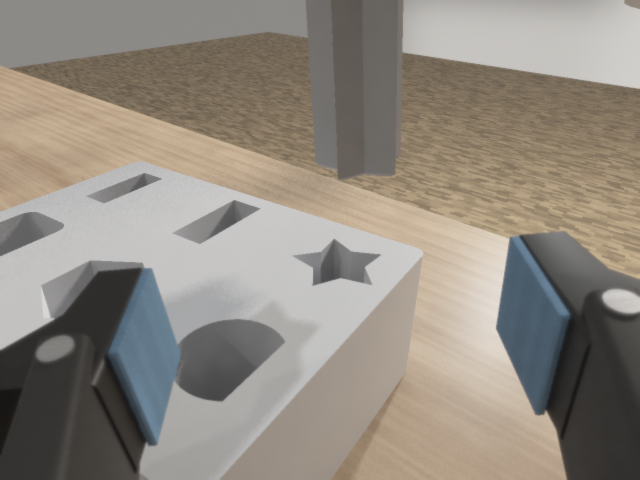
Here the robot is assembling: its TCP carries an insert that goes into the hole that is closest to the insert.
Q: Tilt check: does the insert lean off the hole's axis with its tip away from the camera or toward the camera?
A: toward
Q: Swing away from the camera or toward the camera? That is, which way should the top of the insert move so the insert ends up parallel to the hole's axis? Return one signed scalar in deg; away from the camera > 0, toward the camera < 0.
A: -2
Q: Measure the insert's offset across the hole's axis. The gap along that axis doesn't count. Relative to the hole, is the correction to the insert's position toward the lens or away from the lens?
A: Toward the lens
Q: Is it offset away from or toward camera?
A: Away
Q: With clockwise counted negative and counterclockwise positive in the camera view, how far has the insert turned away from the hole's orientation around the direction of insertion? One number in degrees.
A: +2°
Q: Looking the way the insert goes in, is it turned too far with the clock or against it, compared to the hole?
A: Against it
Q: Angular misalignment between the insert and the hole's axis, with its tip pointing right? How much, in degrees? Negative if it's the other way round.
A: 5
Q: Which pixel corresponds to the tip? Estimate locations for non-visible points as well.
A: [360, 167]
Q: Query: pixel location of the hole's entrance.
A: [338, 262]
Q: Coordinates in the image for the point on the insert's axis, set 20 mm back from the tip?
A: [359, 102]
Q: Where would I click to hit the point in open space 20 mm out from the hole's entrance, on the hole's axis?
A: [340, 207]
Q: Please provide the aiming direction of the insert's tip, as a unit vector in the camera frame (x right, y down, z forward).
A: [0.06, 0.89, 0.46]
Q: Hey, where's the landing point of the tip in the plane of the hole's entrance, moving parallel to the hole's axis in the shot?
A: [355, 247]
